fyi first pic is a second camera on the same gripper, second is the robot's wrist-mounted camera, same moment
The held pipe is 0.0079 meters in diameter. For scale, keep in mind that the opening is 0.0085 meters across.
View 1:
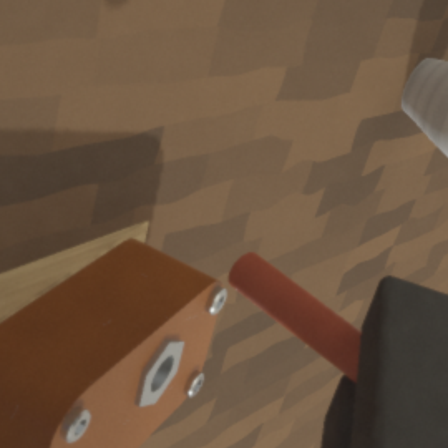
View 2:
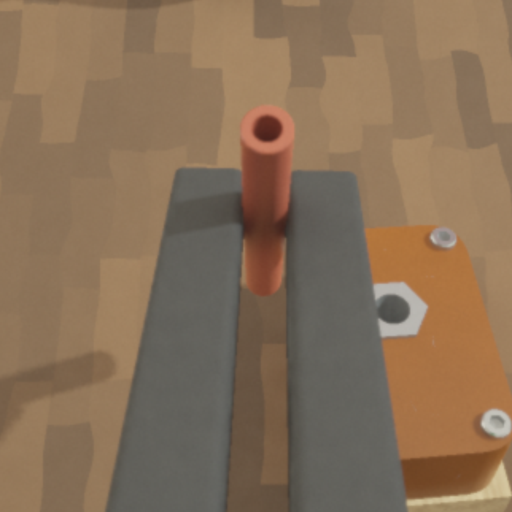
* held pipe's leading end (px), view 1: (243, 269)
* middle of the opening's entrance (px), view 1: (162, 373)
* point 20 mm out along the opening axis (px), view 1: (247, 417)
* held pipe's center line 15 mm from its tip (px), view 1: (298, 311)
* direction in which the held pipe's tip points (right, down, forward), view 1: [-0.75, -0.54, 0.38]
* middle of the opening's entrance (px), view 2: (392, 308)
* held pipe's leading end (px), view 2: (263, 279)
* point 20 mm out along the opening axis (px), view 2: (403, 256)
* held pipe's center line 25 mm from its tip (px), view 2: (264, 243)
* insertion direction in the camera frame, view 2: [-0.04, 0.68, 0.73]
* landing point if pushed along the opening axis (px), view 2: (262, 303)
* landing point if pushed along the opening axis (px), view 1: (200, 248)

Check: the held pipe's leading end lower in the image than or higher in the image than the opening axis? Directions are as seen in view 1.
higher

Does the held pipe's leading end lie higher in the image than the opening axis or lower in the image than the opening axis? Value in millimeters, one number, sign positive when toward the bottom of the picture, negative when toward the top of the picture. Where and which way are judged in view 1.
-25.7

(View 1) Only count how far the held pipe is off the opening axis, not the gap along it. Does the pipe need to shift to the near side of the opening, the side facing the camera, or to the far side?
far

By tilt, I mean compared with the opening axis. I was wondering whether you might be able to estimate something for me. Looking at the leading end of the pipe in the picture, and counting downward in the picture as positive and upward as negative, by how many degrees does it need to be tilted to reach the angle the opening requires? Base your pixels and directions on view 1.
+10°

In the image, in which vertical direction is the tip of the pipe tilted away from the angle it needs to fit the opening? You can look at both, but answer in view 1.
Up

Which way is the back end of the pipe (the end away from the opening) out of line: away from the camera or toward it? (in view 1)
Toward it

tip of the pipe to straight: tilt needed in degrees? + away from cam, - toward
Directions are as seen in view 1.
-17°
